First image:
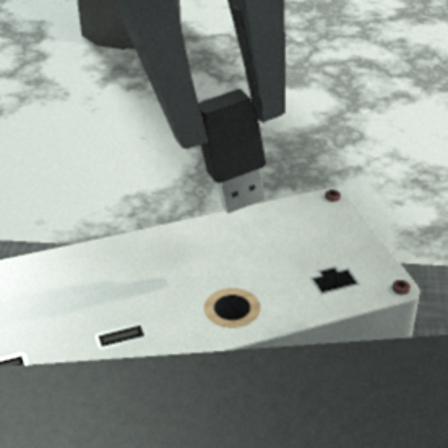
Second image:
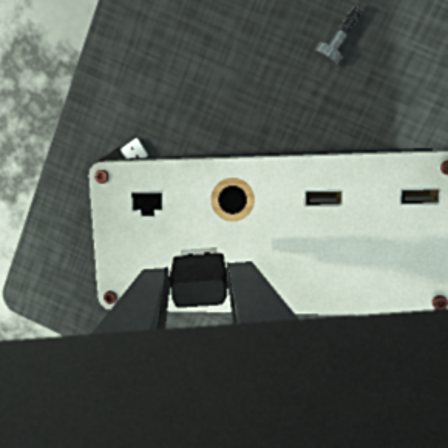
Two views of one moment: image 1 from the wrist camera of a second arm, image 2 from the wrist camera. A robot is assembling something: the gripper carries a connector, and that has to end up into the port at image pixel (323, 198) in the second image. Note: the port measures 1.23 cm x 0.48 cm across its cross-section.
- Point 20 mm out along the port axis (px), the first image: [115, 283]
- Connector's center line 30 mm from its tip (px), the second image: [198, 288]
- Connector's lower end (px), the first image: [243, 203]
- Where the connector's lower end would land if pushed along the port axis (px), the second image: [209, 241]
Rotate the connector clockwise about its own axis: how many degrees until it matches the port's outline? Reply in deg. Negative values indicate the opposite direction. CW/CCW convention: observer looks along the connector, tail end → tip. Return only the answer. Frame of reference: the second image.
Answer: 2
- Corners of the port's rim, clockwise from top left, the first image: [97, 335], [140, 324], [145, 336], [101, 347]
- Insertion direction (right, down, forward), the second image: [0.16, -0.20, 0.97]
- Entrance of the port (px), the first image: [121, 336]
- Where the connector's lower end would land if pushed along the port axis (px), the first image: [243, 266]
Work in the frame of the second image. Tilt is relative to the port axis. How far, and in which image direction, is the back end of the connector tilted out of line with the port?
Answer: 9° to the right
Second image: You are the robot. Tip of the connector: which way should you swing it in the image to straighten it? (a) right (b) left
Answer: a
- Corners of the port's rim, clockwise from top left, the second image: [305, 191], [341, 191], [340, 204], [305, 205]
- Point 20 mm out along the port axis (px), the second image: [329, 204]
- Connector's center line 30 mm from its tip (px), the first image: [225, 113]
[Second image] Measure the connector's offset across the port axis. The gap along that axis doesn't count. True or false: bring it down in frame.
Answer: False
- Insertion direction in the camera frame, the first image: [-0.02, 0.79, 0.61]
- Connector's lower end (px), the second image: [199, 254]
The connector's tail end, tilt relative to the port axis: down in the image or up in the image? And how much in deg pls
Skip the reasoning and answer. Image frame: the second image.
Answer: Down, 6 deg
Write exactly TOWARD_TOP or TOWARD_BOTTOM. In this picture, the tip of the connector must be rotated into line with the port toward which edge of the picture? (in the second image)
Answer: TOWARD_BOTTOM
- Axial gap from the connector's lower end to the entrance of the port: 24 mm
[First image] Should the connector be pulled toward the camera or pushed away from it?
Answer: pulled
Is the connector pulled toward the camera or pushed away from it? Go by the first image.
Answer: pushed
